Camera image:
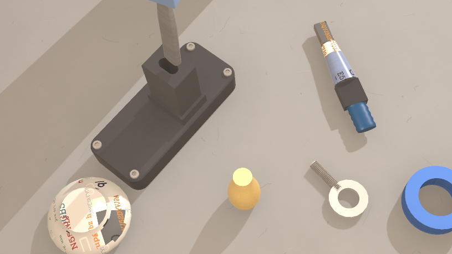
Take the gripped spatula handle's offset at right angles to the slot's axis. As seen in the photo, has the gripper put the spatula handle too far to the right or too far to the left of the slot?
It has put it too far to the right.
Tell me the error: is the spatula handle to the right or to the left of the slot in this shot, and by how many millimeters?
To the right, 3 millimeters
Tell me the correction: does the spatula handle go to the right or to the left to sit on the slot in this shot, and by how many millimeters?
To the left, 3 millimeters
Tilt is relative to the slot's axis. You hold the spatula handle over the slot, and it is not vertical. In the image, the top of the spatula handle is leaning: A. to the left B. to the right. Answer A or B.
B
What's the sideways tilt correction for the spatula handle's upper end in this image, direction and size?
Left, 3.2°
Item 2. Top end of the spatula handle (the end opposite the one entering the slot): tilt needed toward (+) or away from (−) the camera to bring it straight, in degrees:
-2.2°
